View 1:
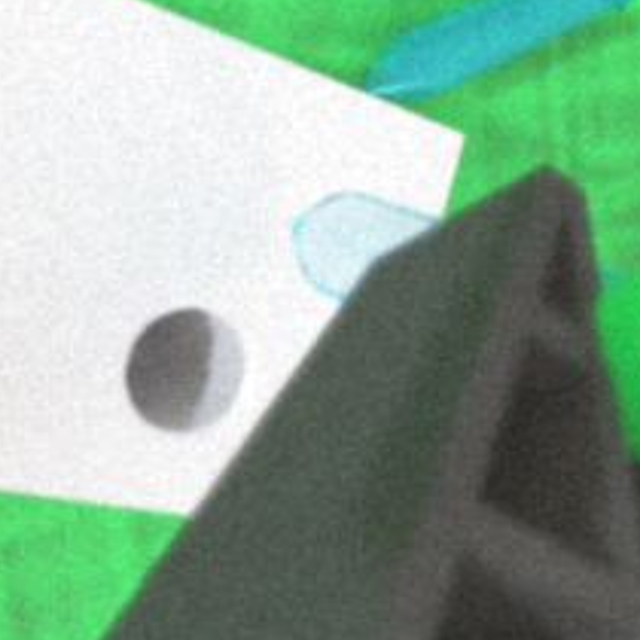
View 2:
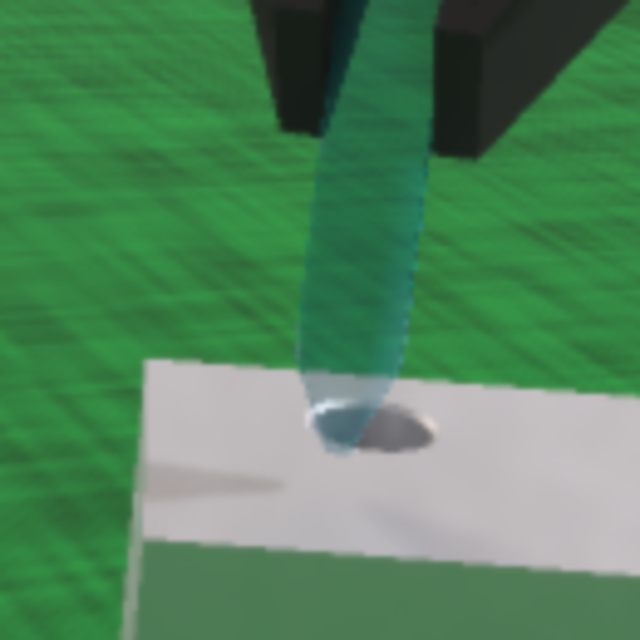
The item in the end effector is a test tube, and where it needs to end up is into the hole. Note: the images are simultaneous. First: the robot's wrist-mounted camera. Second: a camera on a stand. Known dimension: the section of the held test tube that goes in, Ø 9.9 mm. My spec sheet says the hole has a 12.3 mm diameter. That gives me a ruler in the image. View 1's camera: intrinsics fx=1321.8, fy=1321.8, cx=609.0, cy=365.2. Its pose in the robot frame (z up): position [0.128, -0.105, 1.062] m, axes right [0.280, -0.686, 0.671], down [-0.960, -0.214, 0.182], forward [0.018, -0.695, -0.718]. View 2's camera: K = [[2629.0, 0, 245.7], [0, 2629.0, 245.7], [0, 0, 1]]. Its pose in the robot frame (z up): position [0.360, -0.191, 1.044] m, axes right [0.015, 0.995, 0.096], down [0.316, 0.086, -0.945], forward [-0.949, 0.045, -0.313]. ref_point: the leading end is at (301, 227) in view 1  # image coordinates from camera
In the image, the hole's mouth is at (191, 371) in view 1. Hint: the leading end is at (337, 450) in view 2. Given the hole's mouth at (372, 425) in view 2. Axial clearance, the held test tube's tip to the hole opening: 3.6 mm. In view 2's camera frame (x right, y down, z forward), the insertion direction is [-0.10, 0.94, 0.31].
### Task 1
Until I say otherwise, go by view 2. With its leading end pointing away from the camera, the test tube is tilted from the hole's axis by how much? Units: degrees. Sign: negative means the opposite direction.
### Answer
-5
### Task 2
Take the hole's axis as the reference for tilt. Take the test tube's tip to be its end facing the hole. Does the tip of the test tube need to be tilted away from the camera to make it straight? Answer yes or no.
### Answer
yes
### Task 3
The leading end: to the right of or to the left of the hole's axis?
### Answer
Left
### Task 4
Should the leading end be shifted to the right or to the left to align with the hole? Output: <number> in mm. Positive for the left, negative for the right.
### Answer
-3
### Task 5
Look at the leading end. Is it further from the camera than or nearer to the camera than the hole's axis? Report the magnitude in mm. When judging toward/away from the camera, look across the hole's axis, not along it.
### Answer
Nearer, 16 mm
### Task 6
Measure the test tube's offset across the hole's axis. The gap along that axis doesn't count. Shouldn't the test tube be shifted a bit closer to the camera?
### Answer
No
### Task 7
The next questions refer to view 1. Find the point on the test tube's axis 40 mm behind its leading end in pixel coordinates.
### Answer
(556, 325)
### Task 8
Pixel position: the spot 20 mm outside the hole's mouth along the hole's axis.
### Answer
(297, 416)
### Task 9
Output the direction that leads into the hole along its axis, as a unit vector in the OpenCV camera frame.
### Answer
[-0.67, -0.18, 0.72]
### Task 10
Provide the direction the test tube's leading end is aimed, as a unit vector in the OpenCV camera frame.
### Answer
[-0.64, -0.26, 0.73]
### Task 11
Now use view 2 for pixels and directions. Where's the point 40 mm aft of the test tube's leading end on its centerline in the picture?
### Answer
(390, 26)
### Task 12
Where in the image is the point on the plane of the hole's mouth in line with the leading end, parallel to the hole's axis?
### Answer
(333, 486)
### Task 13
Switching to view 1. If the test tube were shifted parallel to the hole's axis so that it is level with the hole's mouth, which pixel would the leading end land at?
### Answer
(282, 223)
